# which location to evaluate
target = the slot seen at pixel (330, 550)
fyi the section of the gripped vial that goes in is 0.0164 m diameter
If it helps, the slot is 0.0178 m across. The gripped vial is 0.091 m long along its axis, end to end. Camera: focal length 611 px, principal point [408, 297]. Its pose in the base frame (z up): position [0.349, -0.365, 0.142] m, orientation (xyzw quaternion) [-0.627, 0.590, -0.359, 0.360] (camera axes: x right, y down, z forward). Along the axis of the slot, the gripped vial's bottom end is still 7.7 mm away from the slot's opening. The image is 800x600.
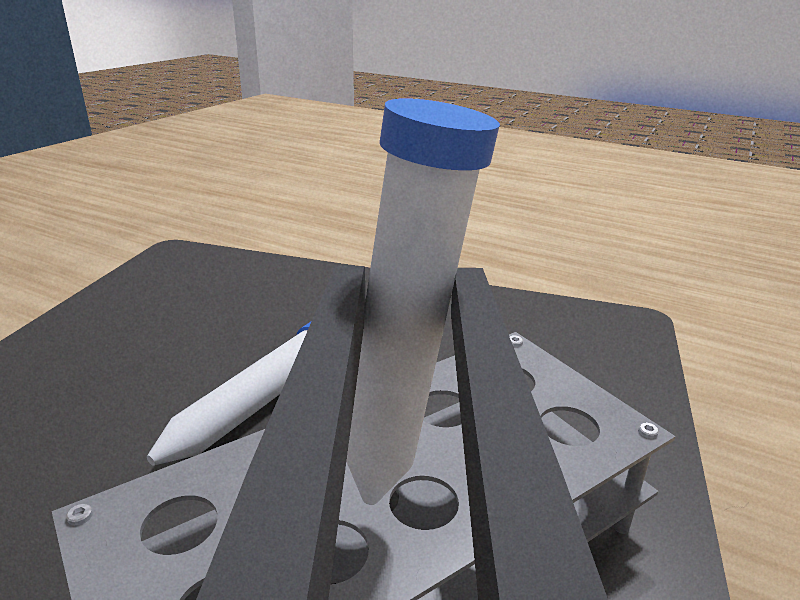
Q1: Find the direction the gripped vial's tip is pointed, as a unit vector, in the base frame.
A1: [-0.01, 0.14, -0.99]
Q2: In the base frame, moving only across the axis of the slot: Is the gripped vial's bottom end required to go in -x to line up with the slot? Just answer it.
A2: yes
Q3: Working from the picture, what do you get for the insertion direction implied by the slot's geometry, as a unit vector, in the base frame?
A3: [0.00, 0.00, -1.00]
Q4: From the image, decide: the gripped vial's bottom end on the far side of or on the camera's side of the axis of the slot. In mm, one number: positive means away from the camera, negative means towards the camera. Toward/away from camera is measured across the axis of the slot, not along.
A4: 7.8
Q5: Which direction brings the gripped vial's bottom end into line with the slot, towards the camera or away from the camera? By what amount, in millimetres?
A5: towards, 7.8 mm
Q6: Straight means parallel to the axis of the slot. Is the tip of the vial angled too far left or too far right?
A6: Too far left
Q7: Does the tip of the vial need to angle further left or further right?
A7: Further right
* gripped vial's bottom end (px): [370, 498]
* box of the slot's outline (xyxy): [291, 519, 368, 584]
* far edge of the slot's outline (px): [330, 519]
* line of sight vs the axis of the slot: 39 degrees
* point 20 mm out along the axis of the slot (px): [327, 488]
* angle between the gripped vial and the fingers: 91 degrees
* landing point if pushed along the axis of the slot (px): [370, 520]
